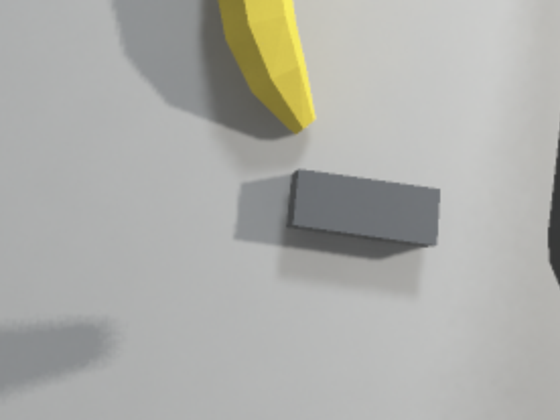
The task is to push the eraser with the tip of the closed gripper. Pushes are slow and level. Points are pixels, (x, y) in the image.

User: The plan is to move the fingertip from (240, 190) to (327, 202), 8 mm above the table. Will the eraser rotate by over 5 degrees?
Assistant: No
